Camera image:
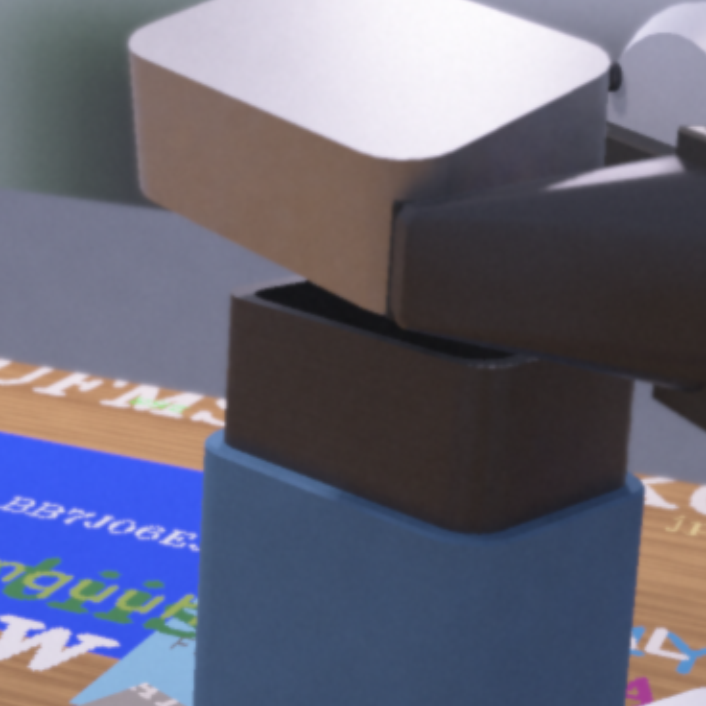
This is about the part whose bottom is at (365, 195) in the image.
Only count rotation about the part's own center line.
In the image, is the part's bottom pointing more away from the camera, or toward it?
away
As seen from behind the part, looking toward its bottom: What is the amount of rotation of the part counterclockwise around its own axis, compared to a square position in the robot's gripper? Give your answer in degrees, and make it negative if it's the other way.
23
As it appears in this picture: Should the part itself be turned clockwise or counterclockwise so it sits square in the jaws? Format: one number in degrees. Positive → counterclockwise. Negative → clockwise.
-23
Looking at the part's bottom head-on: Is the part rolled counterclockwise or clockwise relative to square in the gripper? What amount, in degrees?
23° clockwise
